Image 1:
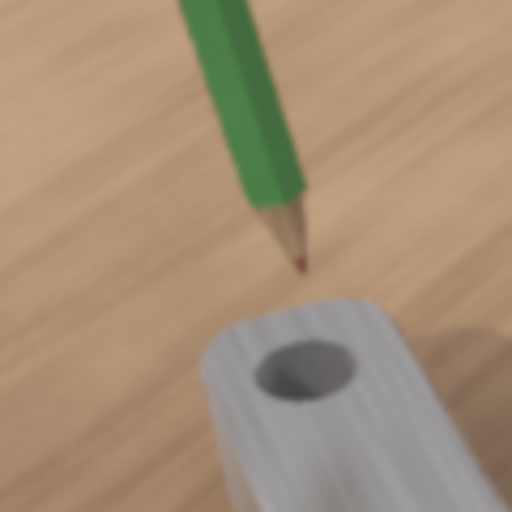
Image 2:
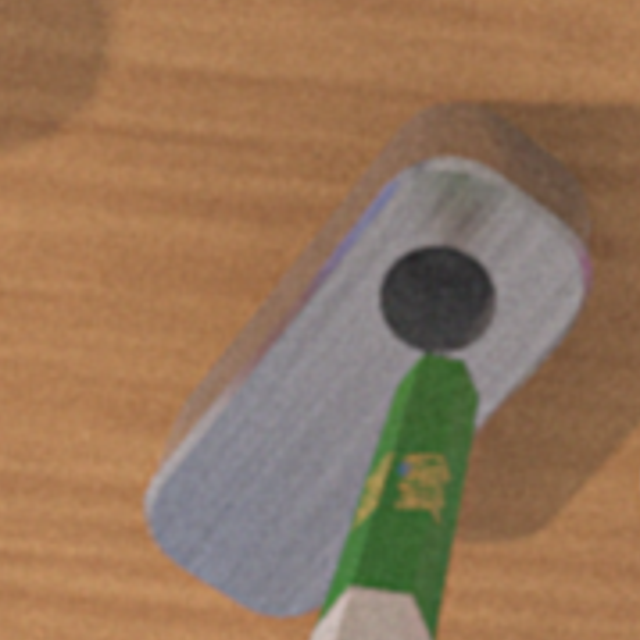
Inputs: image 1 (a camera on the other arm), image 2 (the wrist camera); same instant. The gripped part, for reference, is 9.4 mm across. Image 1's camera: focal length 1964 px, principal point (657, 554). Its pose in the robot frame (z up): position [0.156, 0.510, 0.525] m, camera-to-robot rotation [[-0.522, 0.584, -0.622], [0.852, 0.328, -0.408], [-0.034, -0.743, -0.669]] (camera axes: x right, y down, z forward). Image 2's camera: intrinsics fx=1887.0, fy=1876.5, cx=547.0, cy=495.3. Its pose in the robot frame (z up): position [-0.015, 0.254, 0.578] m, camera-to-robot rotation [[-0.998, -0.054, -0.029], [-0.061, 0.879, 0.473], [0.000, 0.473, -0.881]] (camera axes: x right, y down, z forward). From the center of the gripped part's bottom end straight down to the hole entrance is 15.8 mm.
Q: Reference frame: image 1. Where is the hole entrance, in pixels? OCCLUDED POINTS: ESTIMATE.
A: (306, 370)
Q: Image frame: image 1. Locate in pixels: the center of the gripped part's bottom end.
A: (303, 273)
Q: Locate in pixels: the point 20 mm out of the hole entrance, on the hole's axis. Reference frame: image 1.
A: (283, 251)
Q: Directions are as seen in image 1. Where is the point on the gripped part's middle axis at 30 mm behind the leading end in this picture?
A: (236, 73)
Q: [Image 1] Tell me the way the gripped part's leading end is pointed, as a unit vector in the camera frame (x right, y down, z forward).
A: [0.17, 0.77, 0.62]
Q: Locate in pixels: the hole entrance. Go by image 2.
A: (438, 300)
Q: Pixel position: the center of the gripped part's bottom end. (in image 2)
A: (446, 360)
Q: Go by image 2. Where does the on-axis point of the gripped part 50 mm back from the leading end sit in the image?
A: (409, 504)
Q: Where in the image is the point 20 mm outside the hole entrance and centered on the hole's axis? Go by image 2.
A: (429, 366)
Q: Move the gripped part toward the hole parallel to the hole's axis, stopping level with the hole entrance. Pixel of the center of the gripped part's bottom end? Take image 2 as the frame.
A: (452, 308)
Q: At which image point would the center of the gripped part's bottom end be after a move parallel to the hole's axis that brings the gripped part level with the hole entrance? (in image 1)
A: (320, 365)
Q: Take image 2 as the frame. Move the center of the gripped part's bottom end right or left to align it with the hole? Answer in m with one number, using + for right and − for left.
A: -0.0019
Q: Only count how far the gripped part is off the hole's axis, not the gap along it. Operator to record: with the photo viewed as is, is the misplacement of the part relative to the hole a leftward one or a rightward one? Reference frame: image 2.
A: Rightward
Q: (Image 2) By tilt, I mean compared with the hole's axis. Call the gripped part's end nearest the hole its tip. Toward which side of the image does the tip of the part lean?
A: Right
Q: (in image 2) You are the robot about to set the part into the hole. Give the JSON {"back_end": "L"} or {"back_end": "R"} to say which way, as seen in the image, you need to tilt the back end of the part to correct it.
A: {"back_end": "R"}
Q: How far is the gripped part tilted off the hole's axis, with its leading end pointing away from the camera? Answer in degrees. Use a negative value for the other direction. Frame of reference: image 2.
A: 8
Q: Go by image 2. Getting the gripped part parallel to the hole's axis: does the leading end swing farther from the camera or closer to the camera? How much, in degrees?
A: Closer, 8 degrees
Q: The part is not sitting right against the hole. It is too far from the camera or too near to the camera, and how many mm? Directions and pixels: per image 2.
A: Too far from the camera, by 0.9 mm.
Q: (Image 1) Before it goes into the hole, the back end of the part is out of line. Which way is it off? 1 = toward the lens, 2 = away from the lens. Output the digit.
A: 2
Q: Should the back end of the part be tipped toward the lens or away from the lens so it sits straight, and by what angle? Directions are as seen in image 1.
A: Toward the lens, 5°
